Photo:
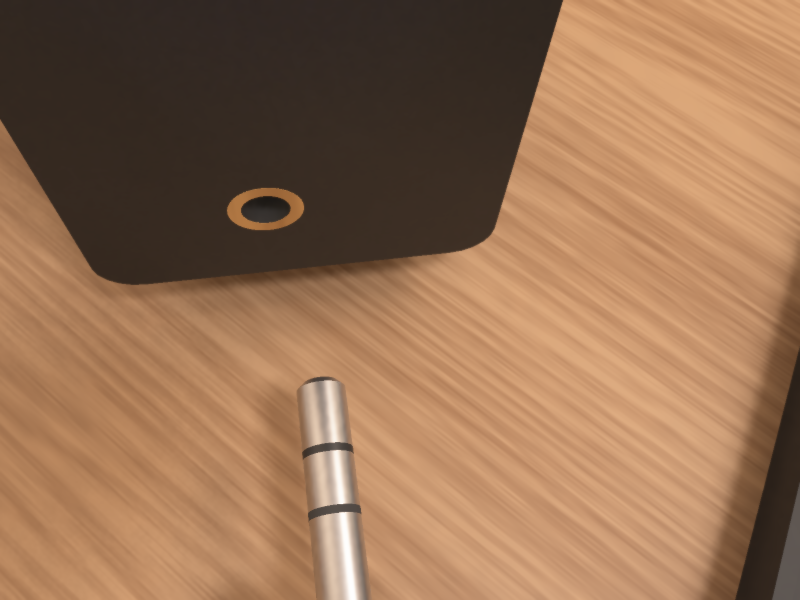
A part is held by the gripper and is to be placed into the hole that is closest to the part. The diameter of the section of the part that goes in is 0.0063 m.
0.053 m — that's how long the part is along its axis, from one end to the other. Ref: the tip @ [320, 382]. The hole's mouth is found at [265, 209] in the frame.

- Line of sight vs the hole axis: 57 deg

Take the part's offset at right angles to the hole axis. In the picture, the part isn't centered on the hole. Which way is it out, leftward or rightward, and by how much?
Rightward, 5 mm

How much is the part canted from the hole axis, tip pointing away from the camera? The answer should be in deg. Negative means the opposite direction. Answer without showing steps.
0
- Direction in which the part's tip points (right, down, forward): [-0.15, -0.89, 0.43]
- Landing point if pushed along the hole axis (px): [303, 228]

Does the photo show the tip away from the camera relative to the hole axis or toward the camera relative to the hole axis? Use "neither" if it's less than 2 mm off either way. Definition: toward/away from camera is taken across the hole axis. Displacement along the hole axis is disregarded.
Away

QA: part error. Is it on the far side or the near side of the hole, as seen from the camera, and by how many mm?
Far side, 6 mm
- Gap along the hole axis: 23 mm
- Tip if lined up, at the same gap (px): [280, 370]
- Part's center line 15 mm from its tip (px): [332, 497]
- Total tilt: 0 deg
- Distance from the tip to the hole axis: 8 mm
